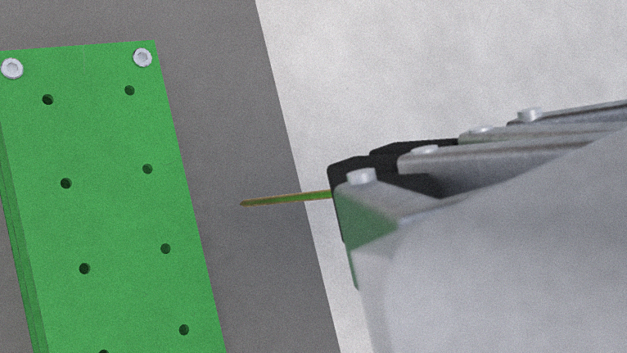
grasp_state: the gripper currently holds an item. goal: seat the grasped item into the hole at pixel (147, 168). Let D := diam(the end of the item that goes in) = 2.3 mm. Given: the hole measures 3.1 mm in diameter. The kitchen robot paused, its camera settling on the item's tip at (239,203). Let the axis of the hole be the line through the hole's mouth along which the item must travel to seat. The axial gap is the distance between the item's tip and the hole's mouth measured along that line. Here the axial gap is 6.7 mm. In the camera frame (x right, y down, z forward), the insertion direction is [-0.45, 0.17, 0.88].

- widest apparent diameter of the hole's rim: 11 px
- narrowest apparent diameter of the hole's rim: 10 px
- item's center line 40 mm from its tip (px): (320,194)
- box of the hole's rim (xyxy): [142, 163, 152, 174]
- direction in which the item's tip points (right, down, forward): [-0.49, 0.09, 0.87]
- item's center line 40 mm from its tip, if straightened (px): (314,182)
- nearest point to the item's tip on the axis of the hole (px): (155,164)
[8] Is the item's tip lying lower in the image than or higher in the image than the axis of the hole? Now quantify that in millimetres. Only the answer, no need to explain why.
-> lower, 20 mm
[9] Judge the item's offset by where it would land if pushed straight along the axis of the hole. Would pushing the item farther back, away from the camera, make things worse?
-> Yes
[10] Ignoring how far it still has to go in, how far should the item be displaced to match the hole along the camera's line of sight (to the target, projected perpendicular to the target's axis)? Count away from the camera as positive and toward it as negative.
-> -20 mm
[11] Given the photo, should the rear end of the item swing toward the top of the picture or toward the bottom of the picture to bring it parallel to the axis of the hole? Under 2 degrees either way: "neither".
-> up
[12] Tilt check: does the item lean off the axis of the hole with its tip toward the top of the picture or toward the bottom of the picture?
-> up
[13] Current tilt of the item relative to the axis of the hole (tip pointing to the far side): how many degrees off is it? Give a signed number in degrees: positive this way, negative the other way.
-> -1
